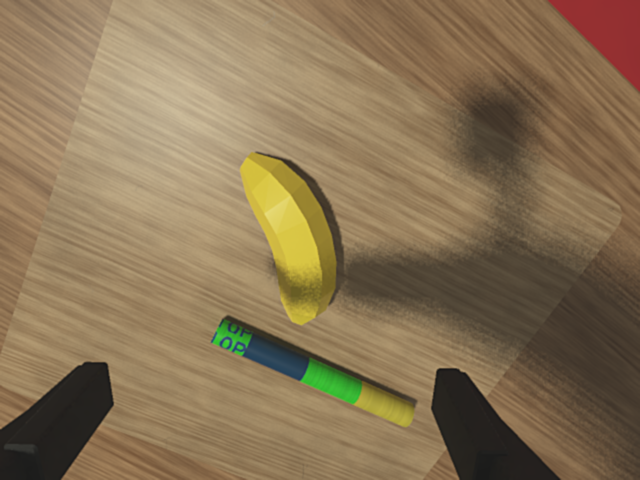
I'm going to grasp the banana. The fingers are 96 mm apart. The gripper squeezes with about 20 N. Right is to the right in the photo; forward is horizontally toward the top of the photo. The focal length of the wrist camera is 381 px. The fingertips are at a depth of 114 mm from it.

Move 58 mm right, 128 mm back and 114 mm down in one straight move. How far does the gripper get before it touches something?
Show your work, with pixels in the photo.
Path of the gripper's tip: (274, 386) to (381, 431)
Height above the table: 122 mm to 8 mm
Nothing is in the way.
Answer: All the way

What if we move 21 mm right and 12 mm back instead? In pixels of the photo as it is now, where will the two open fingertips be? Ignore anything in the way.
(187, 416) and (496, 420)

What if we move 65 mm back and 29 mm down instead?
(172, 467) and (399, 470)

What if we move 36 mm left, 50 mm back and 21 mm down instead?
(67, 459) and (315, 462)

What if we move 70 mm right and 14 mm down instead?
(345, 354) and (626, 359)

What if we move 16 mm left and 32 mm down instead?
(113, 327) and (366, 332)

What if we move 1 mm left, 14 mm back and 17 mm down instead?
(140, 386) and (413, 390)

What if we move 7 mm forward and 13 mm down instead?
(129, 339) and (422, 344)

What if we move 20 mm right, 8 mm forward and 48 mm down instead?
(216, 291) and (447, 296)
